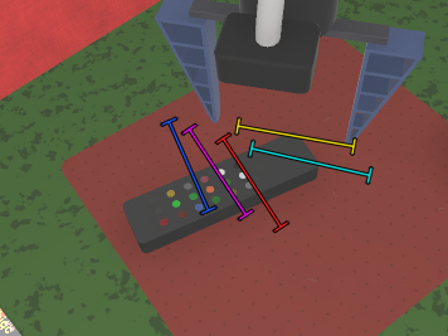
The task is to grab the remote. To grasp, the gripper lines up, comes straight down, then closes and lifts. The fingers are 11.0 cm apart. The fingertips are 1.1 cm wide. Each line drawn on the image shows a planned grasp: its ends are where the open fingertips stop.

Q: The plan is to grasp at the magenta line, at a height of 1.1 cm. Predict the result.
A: It's held firmly, and lifts cleanly.
